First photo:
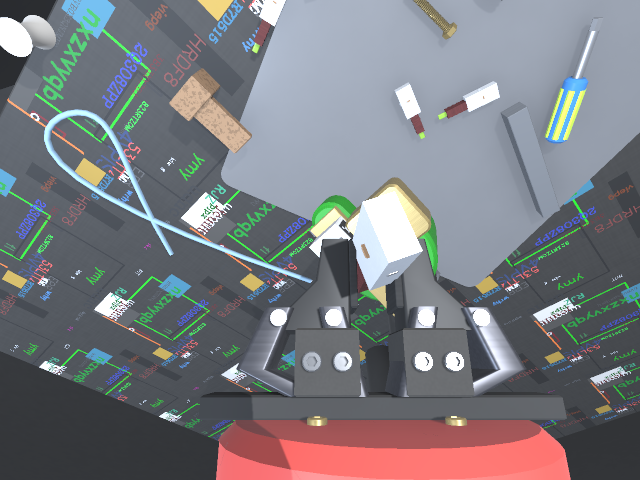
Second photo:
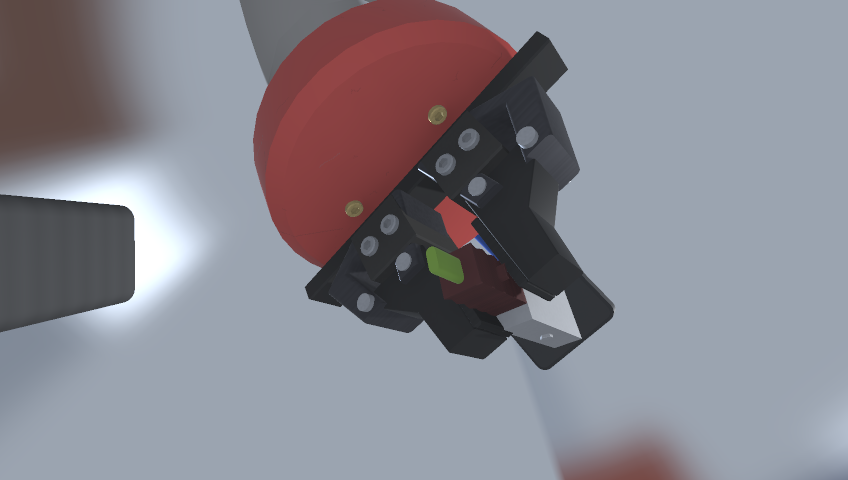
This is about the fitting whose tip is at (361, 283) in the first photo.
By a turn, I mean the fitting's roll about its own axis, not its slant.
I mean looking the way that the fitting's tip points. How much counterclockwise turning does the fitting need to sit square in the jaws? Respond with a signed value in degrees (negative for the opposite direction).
-20

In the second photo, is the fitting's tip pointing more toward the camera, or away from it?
Toward

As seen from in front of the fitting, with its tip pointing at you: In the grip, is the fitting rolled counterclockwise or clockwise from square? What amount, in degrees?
20 degrees clockwise

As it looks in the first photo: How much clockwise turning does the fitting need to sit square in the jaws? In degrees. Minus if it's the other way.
20

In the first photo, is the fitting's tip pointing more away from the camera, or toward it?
Away
